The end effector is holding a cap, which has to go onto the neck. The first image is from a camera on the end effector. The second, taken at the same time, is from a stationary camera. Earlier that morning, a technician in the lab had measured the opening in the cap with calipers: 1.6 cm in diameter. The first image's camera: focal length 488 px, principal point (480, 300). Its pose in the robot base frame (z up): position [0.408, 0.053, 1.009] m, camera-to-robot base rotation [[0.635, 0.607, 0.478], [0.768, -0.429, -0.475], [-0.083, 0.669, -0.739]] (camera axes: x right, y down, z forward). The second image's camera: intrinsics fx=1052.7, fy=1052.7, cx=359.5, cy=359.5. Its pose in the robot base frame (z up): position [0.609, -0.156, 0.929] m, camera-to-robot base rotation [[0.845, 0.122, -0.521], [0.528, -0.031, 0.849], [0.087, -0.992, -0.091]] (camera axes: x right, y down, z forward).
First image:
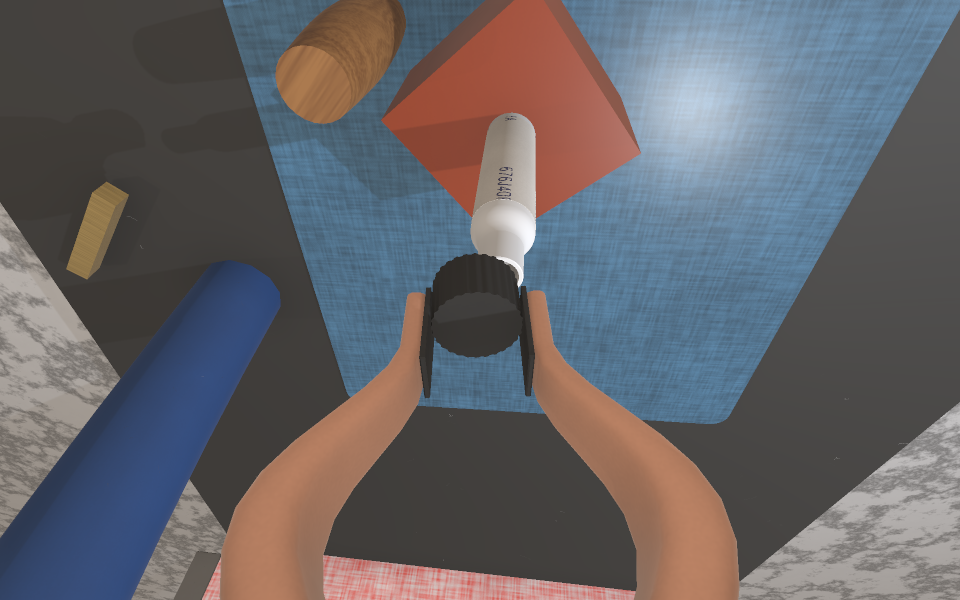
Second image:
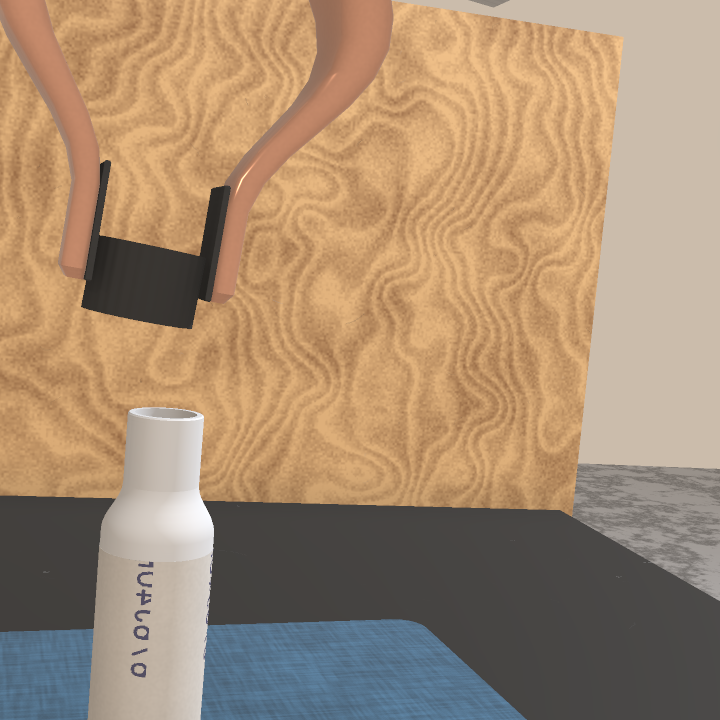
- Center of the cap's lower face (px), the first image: (475, 287)
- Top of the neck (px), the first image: (499, 276)
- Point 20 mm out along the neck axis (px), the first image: (494, 325)
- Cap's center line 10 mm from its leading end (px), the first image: (476, 314)
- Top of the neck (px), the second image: (166, 413)
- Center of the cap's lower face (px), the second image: (137, 317)
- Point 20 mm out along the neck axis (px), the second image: (173, 307)
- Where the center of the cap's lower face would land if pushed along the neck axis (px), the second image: (131, 403)
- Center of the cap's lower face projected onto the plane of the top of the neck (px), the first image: (480, 248)

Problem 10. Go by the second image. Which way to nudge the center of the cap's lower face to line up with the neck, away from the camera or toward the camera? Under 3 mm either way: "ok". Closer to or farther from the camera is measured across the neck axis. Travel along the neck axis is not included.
Toward

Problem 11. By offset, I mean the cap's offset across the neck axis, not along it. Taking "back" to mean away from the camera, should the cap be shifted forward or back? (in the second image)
forward

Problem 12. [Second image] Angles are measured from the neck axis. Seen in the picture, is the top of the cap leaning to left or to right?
right

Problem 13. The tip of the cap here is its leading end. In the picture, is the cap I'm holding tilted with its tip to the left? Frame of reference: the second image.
Yes

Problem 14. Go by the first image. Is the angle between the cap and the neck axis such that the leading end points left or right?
Left

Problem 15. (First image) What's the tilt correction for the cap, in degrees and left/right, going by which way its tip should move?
7° right
